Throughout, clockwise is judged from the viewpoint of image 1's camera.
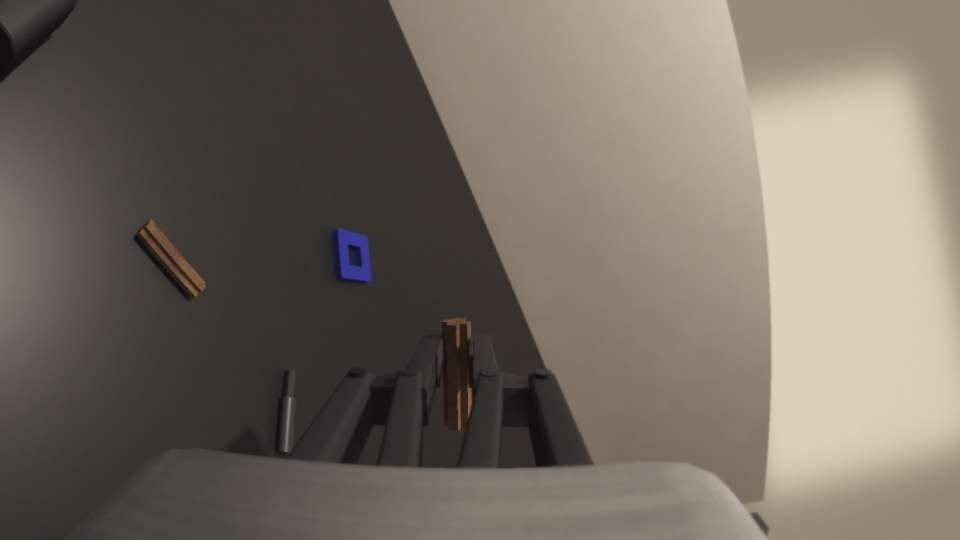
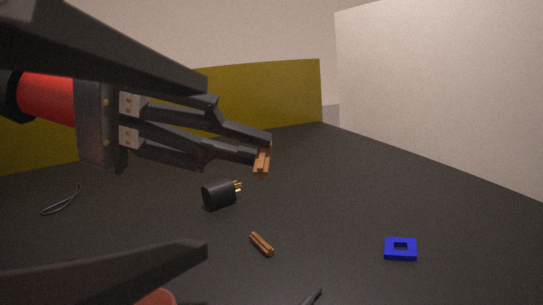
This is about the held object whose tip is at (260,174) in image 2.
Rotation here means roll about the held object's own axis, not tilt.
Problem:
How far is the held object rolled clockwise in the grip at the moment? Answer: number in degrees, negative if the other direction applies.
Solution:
+19
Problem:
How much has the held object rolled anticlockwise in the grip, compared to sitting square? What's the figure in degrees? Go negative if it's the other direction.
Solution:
-19
